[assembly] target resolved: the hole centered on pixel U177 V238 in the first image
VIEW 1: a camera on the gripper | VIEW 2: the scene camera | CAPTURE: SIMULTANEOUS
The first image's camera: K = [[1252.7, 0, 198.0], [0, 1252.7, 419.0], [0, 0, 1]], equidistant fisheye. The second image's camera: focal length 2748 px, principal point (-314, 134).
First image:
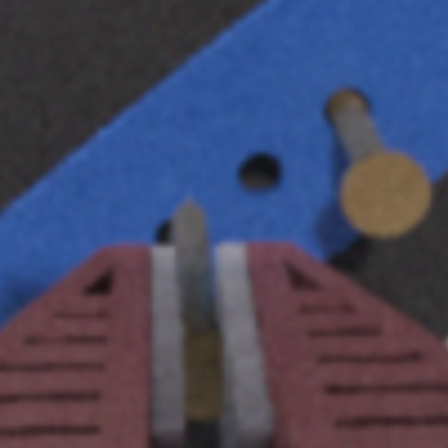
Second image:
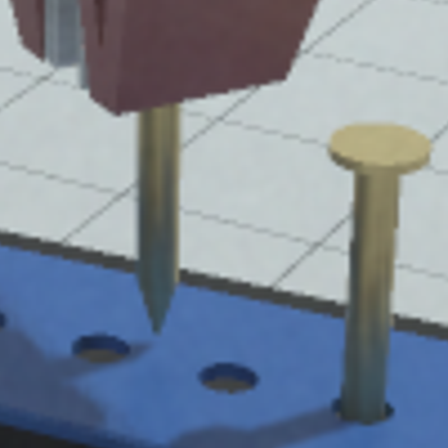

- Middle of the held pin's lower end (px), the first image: (188, 200)
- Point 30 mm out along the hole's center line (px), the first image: (184, 375)
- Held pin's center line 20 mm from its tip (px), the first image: (195, 285)
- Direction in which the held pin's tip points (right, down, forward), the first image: [-0.04, -0.55, 0.83]
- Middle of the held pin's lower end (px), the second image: (156, 333)
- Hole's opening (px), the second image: (100, 348)
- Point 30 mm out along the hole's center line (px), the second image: (106, 29)
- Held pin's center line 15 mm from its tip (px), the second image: (158, 178)
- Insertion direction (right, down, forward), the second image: [0.05, 0.91, 0.42]
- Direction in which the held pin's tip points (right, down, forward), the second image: [0.06, 0.90, 0.43]
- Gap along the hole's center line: 0.9 mm
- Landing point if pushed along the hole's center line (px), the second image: (156, 343)
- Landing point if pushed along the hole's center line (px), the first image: (187, 197)

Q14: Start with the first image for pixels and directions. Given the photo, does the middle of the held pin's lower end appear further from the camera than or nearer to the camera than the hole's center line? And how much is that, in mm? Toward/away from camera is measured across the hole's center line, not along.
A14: 4.8 mm nearer

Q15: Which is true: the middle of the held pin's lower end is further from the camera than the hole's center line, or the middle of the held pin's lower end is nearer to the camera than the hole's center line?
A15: Nearer

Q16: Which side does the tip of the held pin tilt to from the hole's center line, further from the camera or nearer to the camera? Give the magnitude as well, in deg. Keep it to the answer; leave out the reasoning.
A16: 1° nearer

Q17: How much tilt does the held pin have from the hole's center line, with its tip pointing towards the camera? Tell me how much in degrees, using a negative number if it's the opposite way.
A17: 1

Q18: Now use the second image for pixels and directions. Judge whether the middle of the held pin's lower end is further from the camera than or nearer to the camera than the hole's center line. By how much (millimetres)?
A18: 1.3 mm further

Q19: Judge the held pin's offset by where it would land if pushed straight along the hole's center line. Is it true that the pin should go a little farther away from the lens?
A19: No
